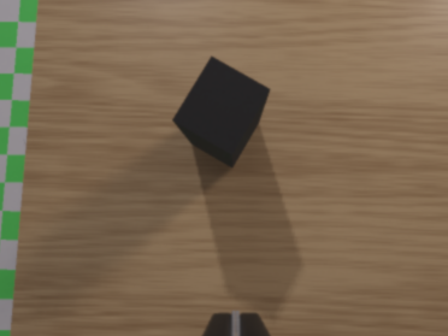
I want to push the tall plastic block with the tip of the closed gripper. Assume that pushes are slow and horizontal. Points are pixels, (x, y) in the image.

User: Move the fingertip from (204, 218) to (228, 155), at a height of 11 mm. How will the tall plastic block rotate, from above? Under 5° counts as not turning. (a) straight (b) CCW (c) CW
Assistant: b
